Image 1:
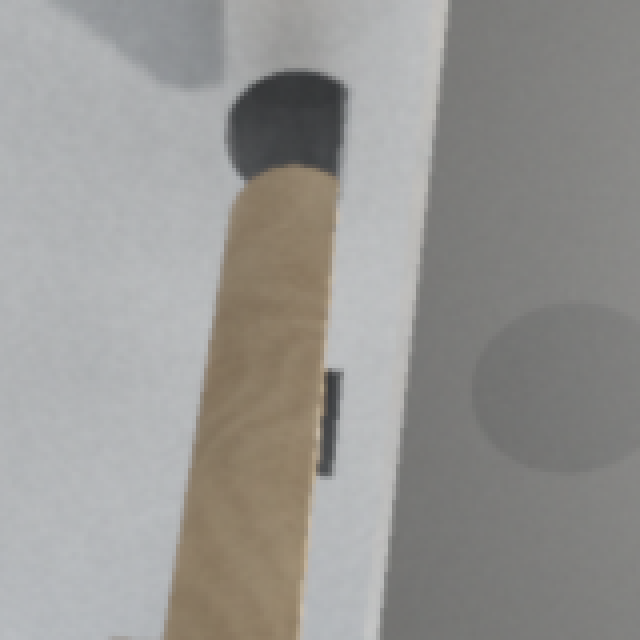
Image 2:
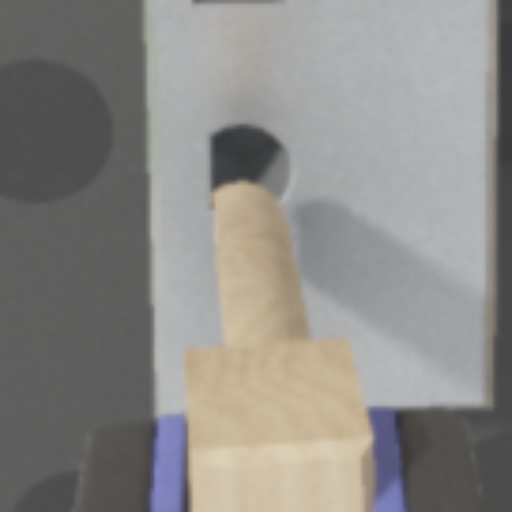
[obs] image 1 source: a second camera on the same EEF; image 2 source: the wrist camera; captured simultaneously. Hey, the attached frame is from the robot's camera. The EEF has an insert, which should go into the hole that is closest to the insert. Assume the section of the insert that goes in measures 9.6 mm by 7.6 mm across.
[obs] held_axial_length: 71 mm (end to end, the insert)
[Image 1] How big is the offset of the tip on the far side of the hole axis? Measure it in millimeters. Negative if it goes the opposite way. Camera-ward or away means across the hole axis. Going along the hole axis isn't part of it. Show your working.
Image 1: tip at (297, 225), hole at (297, 139)
Image 2: tip at (241, 228), hole at (241, 172)
Let g be the gap along the axis, d the offset away from image 1's camera, and s the offset to the right in image 1
s ≈ 0.2 mm
In image 1 it looks 6.0 mm out along the axis: 0.42 g + 0.91 d = 6.0
In image 2 it looks 5.6 mm out along the axis: 0.39 g - 0.92 d + 0.03 s = 5.6
Solving: g = 14.3 mm, d = 0.0 mm
Answer: 0.0
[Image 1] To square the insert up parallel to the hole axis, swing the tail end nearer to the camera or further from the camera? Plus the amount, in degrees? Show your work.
Tip at (297, 225)
30 mm back along its center line: (265, 500)
If it were straight, that would be at (288, 458)
The difference has a component of 44.6 px further from the camera
At about 14.18 px/mm, that's 44.6 / 14.18 = 3.1 mm
Its tail end leans asin(3.1 / 30) = 6° that way, so its tip points nearer to the camera
Answer: Nearer, 6 degrees
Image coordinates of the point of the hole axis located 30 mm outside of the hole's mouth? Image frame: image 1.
(290, 339)
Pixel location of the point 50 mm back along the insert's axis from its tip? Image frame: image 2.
(269, 421)
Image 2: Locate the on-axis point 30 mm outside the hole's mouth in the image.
(244, 295)
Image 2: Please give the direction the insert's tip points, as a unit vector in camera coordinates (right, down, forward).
[-0.08, -0.13, 0.99]
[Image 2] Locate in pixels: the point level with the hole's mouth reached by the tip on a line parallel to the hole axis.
(240, 173)
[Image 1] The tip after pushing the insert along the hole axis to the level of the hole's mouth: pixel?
(300, 139)
